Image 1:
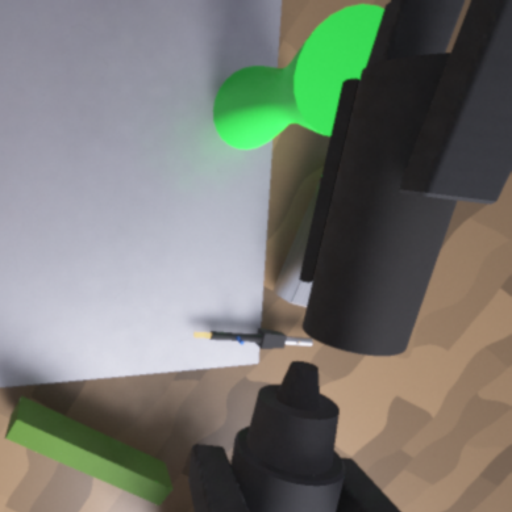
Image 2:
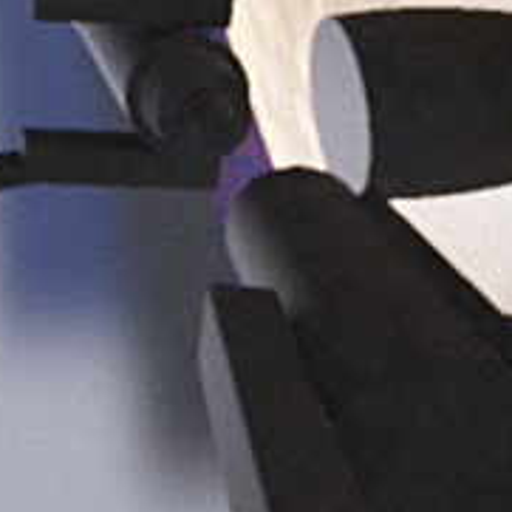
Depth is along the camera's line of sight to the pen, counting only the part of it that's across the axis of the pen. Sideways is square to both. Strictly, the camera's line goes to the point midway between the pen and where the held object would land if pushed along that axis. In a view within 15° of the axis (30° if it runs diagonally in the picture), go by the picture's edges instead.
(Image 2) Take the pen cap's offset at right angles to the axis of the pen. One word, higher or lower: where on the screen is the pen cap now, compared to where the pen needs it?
lower
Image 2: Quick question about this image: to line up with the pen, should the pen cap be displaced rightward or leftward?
It should be displaced leftward.
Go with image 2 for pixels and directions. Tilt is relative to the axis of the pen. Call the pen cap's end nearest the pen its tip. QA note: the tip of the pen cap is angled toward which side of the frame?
Right
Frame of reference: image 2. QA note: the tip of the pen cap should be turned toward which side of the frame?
Left
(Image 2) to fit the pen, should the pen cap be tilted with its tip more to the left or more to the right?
left
